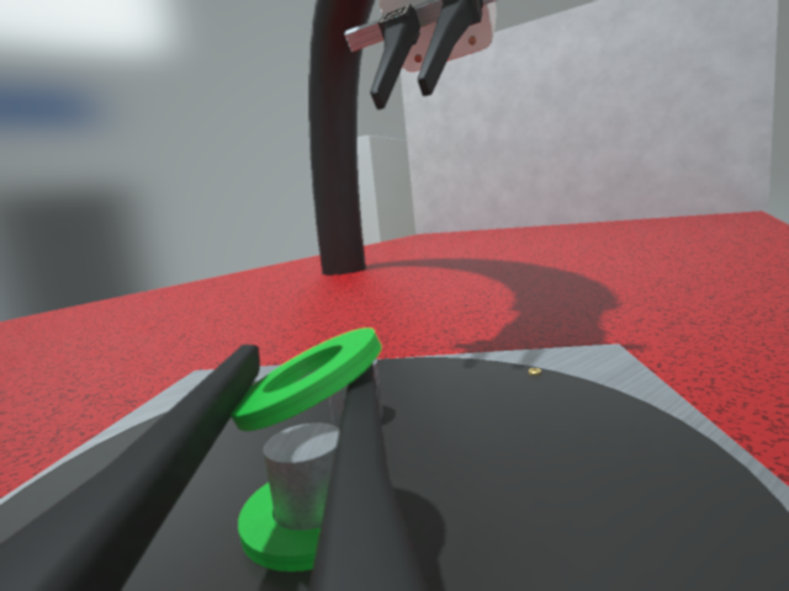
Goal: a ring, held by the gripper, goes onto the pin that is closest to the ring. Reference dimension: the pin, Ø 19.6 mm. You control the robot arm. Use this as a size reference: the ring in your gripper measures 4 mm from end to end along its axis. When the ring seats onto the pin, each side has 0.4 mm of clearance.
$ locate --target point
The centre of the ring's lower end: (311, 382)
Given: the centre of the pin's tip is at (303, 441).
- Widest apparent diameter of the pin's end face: 81 px
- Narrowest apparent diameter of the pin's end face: 36 px
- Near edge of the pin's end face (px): (305, 460)
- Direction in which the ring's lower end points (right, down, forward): [0.45, 0.88, 0.15]
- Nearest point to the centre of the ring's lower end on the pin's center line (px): (293, 376)
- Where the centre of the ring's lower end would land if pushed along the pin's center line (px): (321, 450)

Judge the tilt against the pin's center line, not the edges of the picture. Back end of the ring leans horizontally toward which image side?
Left

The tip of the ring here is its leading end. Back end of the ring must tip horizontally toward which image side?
Right

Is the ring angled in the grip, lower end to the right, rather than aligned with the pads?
Yes

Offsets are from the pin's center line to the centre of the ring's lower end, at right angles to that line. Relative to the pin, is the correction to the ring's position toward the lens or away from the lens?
Away from the lens

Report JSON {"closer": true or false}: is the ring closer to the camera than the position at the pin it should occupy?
{"closer": true}

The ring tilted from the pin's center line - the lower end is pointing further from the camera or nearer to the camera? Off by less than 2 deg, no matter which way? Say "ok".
Nearer

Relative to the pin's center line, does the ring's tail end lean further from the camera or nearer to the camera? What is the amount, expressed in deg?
Further, 6.2 deg
